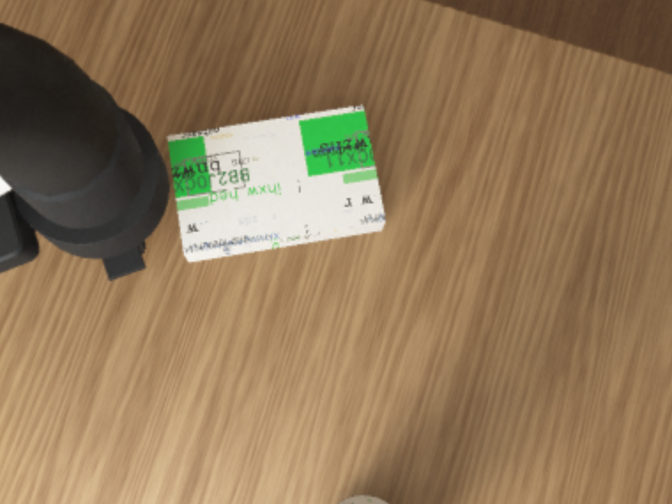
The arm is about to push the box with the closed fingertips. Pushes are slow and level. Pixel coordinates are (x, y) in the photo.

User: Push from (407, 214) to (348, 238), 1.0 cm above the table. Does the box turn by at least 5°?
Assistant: Yes.
